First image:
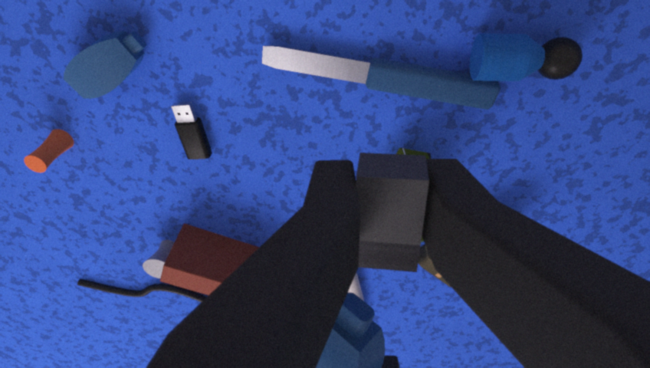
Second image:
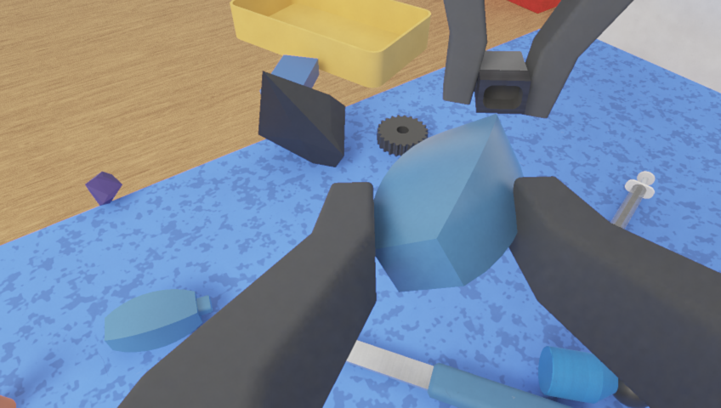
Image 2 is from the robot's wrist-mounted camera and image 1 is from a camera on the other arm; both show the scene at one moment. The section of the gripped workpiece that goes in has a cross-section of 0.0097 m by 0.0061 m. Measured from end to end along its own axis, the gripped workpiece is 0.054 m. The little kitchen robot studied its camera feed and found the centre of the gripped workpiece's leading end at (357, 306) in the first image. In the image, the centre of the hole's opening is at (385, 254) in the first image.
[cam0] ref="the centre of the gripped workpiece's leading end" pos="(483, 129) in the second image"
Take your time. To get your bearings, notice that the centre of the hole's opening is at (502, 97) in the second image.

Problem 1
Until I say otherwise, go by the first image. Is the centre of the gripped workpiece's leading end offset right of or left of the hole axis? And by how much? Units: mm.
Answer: 6.3 mm left
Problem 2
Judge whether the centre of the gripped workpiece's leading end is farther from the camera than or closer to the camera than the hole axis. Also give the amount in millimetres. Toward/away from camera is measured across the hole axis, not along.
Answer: 0.4 mm farther
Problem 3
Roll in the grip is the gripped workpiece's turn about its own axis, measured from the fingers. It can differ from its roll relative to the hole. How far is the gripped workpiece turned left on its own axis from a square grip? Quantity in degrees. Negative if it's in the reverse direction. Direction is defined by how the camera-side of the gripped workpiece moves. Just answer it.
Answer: 31
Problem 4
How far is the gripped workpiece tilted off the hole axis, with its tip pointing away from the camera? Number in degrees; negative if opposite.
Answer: -1
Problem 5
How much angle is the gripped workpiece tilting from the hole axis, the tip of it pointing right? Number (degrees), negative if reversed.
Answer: 16
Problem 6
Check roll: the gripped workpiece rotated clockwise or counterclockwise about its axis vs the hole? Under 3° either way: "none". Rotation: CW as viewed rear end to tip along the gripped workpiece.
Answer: Counterclockwise
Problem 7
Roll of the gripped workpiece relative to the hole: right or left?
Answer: Left
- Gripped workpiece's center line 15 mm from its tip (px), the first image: (342, 339)
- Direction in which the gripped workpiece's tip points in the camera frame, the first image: [0.25, -0.80, -0.54]
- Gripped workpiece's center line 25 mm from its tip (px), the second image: (458, 180)
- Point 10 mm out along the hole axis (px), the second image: (505, 113)
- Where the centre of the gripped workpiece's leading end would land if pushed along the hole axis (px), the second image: (480, 97)
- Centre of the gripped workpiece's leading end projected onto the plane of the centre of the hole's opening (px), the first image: (359, 251)
